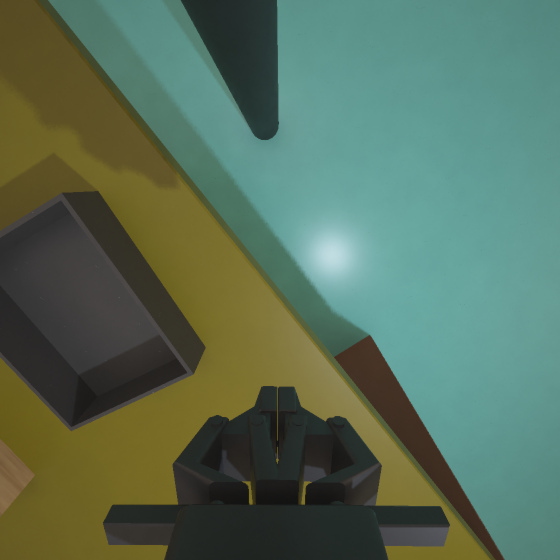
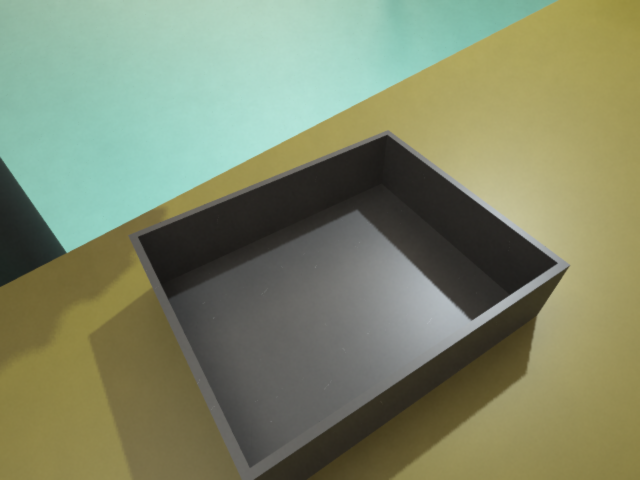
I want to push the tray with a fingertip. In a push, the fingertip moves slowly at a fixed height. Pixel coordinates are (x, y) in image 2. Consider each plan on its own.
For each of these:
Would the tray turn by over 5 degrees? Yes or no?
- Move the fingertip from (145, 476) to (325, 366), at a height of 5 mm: Yes
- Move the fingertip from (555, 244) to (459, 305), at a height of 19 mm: Yes
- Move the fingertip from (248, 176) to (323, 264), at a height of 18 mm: No
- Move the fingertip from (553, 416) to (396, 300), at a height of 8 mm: Yes
